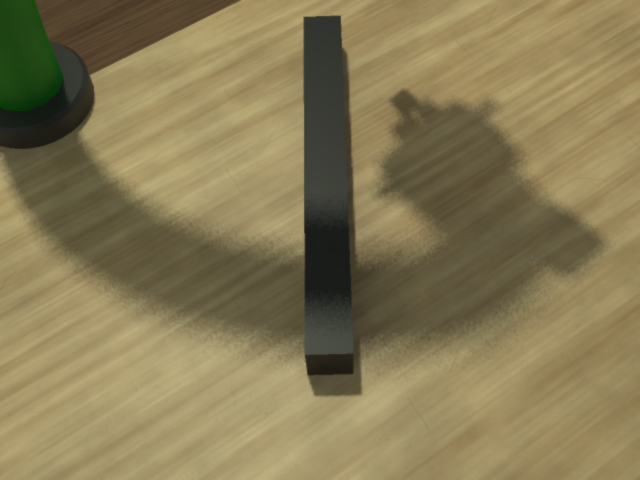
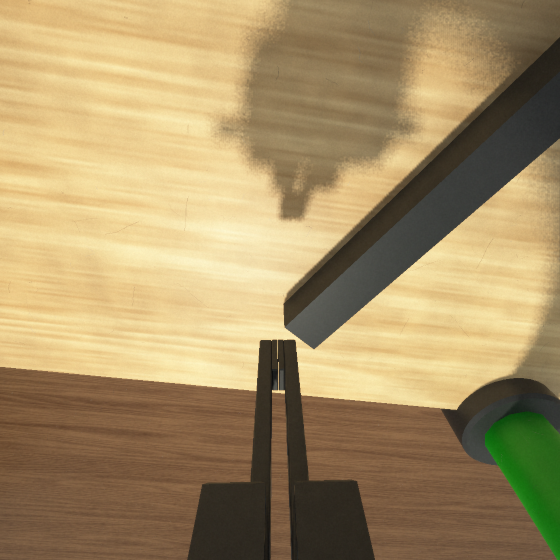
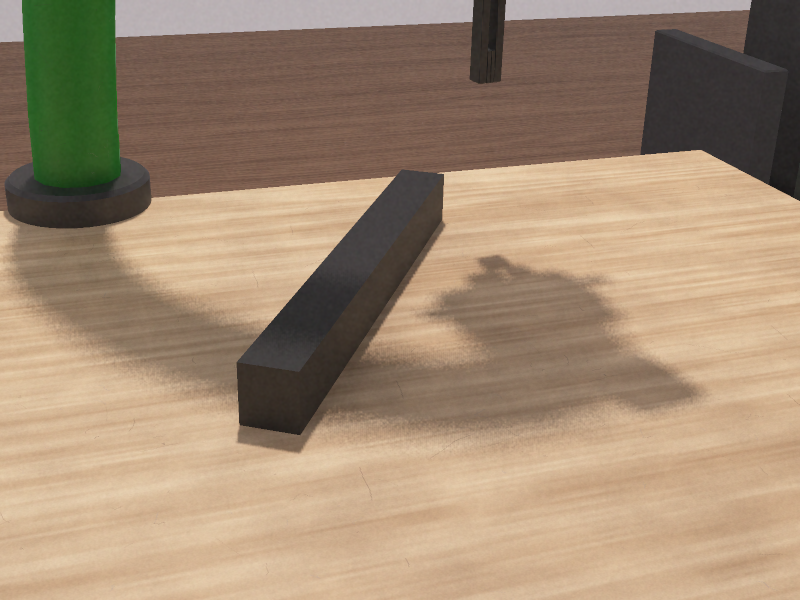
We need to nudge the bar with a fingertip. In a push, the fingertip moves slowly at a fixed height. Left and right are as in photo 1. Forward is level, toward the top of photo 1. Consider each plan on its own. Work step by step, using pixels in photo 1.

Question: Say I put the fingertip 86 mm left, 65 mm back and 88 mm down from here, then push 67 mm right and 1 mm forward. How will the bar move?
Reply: Center of mass: [325, 176]
Path: [258, 128] to [353, 125]
Looking along the push, its line passes 48 mm left of the center of mass.
Pushing on the left turns it clockwise.
Answer: It slides, and turns clockwise by about 15° (seen from above).

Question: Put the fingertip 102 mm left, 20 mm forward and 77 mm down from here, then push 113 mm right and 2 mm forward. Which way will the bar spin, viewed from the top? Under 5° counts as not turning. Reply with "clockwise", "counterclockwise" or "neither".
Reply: Center of mass: [325, 176]
Path: [240, 31] to [391, 25]
Looking along the push, its line passes 133 mm left of the center of mass.
Pushing on the left turns it clockwise.
Answer: clockwise
